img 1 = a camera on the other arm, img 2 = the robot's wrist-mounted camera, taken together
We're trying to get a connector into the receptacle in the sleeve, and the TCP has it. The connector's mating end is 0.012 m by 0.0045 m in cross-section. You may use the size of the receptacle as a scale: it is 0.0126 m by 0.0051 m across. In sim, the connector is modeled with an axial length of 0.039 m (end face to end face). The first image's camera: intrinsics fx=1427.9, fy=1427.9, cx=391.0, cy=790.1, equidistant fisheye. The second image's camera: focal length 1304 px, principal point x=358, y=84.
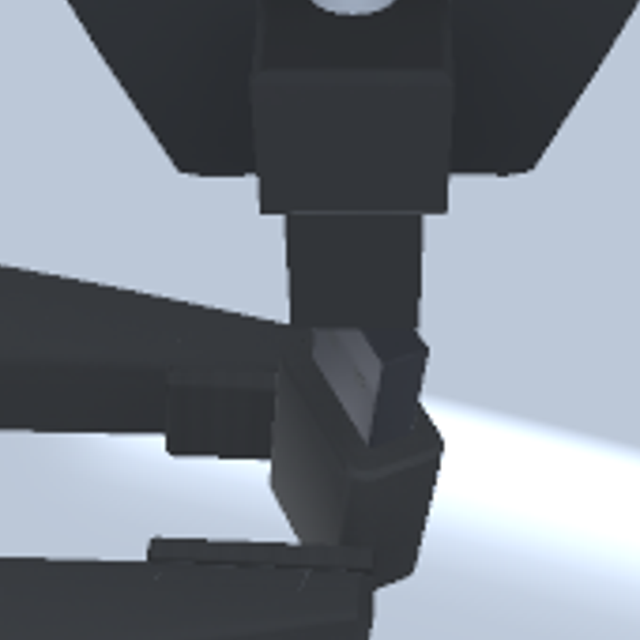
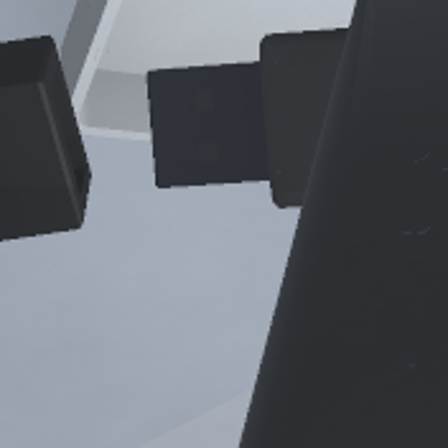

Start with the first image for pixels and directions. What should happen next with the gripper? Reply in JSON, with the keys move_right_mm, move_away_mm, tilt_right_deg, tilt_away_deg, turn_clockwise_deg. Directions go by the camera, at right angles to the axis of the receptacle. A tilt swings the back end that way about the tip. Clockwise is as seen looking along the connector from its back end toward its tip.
{"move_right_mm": -1.5, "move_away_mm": -2.1, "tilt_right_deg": 6, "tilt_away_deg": -2, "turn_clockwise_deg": -27}
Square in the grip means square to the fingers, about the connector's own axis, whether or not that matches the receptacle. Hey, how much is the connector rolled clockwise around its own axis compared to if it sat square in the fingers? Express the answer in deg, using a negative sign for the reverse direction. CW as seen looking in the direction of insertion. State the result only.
27
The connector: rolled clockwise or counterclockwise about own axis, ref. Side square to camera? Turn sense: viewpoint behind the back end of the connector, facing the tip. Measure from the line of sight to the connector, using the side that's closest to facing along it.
clockwise
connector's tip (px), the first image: x=375, y=308
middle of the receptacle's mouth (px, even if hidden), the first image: x=356, y=255
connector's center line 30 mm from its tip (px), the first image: x=344, y=504
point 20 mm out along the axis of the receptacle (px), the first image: x=357, y=413
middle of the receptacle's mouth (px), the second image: x=68, y=131
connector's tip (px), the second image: x=155, y=128
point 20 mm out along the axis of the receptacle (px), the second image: x=265, y=101
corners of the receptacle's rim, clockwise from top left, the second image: x=56, y=65, x=85, y=169, x=80, y=196, x=50, y=90
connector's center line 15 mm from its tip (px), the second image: x=300, y=117
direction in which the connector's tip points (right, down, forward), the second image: [-1.00, 0.08, 0.06]
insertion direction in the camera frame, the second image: [-0.99, 0.15, -0.01]
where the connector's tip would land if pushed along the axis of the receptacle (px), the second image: x=75, y=140
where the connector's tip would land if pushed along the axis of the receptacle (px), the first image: x=375, y=238
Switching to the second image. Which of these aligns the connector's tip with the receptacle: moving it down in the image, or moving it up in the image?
up
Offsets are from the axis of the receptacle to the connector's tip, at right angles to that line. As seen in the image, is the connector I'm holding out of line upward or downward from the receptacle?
downward
